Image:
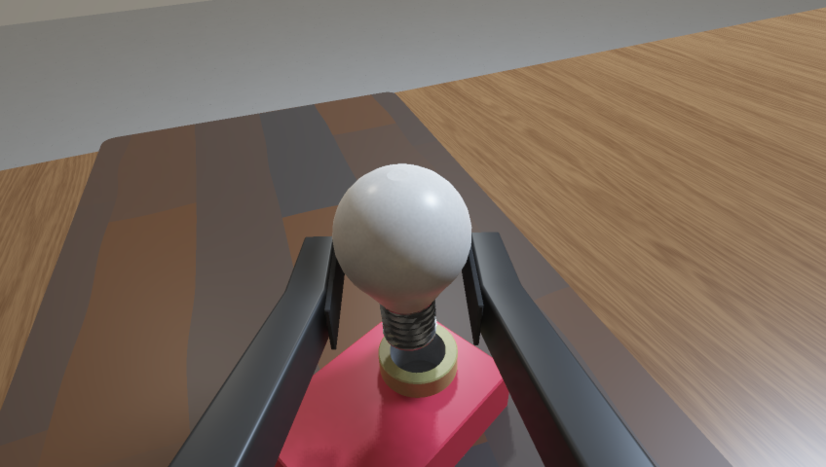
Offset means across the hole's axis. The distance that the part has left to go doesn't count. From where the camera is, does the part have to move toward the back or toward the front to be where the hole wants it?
front

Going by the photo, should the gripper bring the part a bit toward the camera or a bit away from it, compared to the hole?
A bit toward the camera, 0.9 mm.

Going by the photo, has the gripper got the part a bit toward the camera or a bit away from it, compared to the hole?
A bit away from the camera, 0.9 mm.

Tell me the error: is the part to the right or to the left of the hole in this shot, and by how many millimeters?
To the left, 2.2 millimeters

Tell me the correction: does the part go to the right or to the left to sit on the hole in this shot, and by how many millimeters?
To the right, 2.2 millimeters
